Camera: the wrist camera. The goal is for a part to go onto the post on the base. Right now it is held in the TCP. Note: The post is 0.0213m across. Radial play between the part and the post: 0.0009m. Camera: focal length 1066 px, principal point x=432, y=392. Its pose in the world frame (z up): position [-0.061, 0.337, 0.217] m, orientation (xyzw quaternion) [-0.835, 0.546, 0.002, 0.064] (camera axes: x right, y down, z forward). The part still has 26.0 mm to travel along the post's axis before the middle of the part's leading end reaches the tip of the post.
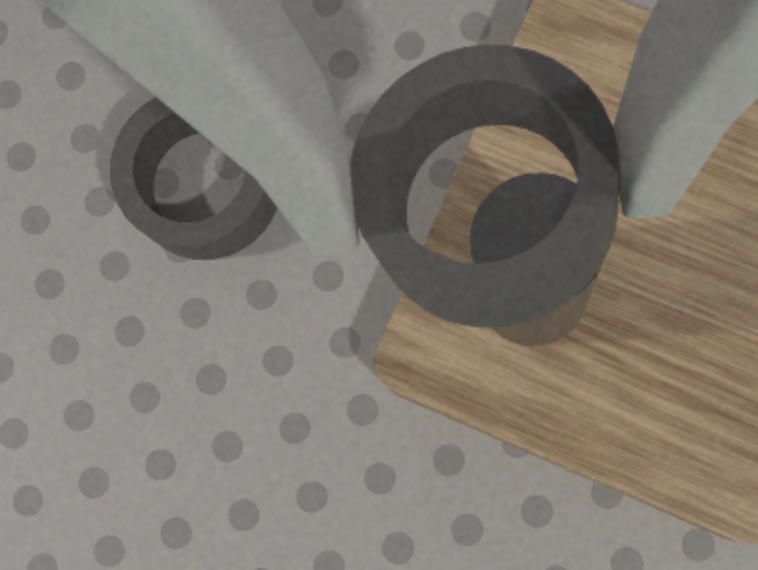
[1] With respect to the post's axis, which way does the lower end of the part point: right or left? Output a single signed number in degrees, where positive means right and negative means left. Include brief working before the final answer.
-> Lower end at x=492, y=207
10 mm back along its center line: x=484, y=179
If it were straight, that would be at x=491, y=185
The difference has a component of 7.5 px left
At about 8.19 px/mm, that's 7.5 / 8.19 = 0.9 mm
Its back end leans asin(0.9 / 10) = 5° that way, so its lower end points right
=> +5
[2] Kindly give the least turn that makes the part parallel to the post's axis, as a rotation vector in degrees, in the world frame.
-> [7, -2, 0]
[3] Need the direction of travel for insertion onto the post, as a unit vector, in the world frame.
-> [0.00, 0.00, -1.00]
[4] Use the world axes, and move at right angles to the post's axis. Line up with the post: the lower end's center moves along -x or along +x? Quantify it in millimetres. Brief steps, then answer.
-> Move right ≈ 6.6 mm, along [0.41, -0.91, 0.00]
Move down in the image ≈ -2.2 mm, along [-0.91, -0.41, 0.00]
x: 6.6 × 0.41 + -2.2 × -0.91 = 4.7 mm
=> 4.7 mm +x
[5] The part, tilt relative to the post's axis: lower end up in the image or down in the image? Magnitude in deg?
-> 5° down
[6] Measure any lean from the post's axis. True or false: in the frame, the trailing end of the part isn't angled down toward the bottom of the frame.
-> True
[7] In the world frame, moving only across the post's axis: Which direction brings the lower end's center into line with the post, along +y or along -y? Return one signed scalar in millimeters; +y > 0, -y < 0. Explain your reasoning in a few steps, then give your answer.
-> Move right ≈ 6.6 mm, along [0.41, -0.91, 0.00]
Move down in the image ≈ -2.2 mm, along [-0.91, -0.41, 0.00]
y: 6.6 × -0.91 + -2.2 × -0.41 = -5.1 mm
=> -5.1
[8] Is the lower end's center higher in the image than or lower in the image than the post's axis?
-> Lower
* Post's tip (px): x=538, y=239
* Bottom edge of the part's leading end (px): x=492, y=328
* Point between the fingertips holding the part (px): x=485, y=188
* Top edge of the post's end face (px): x=537, y=172
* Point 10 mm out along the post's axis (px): x=539, y=222
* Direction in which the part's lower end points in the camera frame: [0.16, 0.18, 0.97]
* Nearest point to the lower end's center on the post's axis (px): x=543, y=190
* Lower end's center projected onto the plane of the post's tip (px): x=495, y=253
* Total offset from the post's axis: 7.0 mm
